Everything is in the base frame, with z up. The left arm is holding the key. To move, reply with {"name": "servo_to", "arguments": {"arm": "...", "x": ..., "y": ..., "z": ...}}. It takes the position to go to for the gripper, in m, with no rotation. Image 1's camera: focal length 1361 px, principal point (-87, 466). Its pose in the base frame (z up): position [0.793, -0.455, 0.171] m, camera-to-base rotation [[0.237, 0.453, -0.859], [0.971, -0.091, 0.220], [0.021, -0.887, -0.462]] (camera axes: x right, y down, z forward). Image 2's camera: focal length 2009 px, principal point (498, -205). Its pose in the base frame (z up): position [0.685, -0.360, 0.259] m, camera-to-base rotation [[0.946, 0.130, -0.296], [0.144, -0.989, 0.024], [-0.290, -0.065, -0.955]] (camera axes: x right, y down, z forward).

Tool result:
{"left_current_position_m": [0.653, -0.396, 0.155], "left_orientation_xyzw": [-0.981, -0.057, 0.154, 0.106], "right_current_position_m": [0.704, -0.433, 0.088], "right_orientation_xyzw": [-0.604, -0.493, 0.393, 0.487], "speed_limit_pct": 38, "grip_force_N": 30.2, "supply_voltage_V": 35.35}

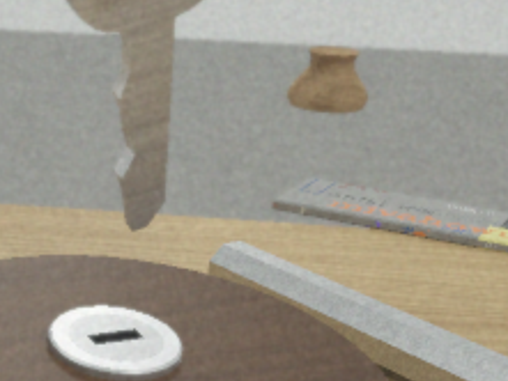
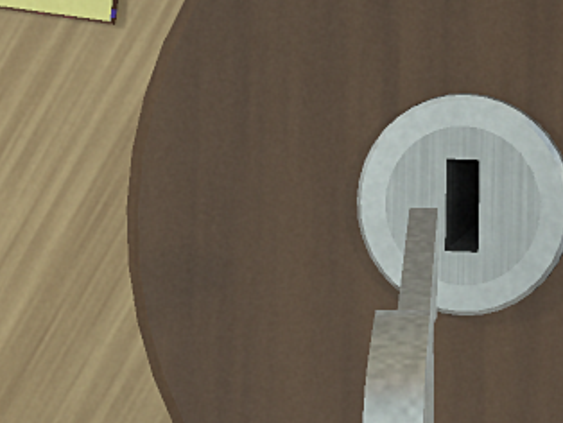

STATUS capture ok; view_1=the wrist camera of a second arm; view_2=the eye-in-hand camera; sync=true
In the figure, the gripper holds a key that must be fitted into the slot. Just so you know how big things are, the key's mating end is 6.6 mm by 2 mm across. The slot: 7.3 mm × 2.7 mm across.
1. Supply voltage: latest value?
35.35 V
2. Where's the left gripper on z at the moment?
0.155 m
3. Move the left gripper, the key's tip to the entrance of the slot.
{"name": "servo_to", "arguments": {"arm": "left", "x": 0.651, "y": -0.396, "z": 0.139}}
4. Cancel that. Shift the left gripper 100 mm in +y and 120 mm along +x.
{"name": "servo_to", "arguments": {"arm": "left", "x": 0.773, "y": -0.296, "z": 0.155}}
